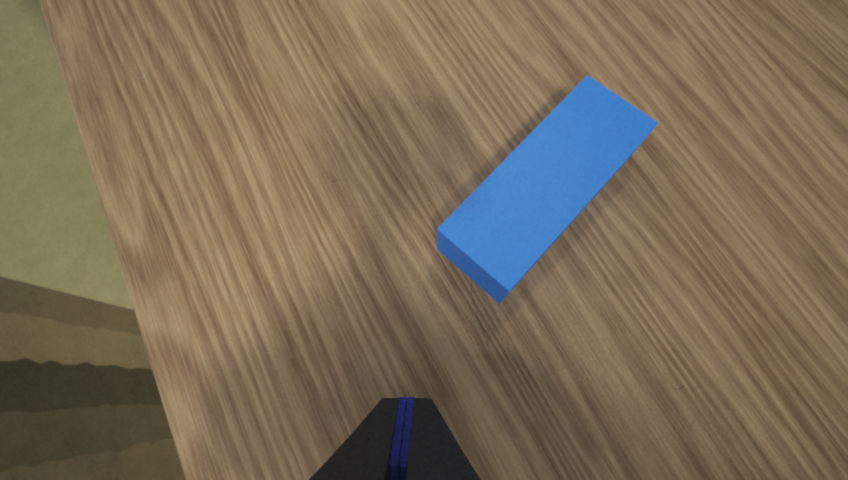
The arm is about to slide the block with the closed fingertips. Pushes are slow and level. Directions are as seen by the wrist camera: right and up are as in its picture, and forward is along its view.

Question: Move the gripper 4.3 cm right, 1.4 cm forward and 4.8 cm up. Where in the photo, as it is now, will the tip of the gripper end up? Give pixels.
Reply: (532, 259)

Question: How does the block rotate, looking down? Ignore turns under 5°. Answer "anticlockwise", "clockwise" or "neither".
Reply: anticlockwise
